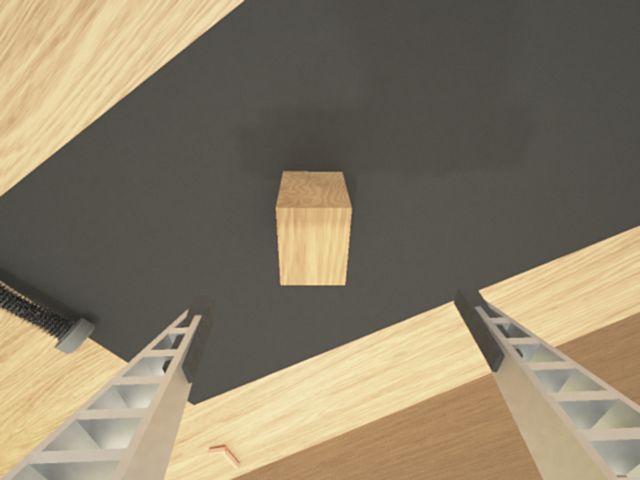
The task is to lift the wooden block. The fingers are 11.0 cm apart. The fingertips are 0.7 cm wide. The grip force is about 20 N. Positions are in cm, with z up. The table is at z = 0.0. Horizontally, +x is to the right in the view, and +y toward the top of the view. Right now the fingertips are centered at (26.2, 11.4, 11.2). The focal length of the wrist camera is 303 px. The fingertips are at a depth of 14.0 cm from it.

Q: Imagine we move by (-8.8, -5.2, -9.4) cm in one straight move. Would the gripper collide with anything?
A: Yes

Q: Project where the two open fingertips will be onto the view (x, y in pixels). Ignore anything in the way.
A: (148, 268) and (285, 265)

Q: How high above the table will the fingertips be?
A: 1.8 cm
